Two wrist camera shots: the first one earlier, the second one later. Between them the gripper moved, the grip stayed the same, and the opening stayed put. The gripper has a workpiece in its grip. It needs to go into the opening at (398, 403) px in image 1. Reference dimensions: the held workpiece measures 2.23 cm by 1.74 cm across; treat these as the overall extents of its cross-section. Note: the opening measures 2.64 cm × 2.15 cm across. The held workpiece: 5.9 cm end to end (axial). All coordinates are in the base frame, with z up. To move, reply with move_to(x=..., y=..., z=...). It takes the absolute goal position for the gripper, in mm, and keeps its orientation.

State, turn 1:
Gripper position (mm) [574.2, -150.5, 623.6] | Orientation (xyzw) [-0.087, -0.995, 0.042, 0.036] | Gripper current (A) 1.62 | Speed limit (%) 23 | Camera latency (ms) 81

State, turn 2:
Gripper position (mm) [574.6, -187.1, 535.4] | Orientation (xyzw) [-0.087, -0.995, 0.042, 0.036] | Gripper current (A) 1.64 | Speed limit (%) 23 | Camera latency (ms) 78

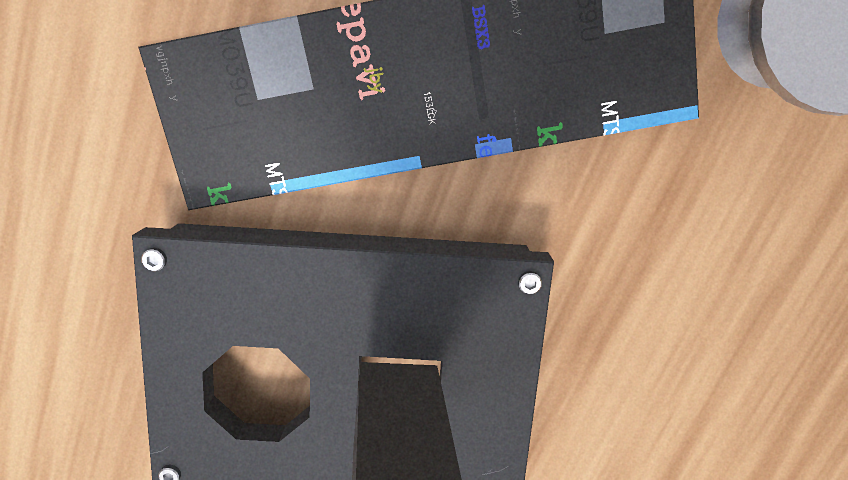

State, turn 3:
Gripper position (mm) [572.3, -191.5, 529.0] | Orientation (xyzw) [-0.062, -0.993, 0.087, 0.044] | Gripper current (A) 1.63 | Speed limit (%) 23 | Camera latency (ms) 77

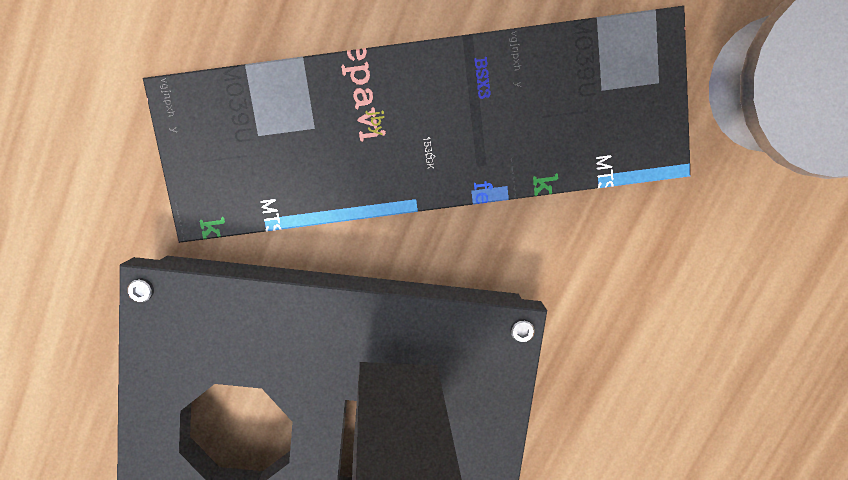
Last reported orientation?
[-0.062, -0.993, 0.087, 0.044]
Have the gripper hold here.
move_to(x=572.3, y=-191.5, z=529.0)
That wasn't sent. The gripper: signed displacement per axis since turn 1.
[-1.9, -41.0, -94.6]
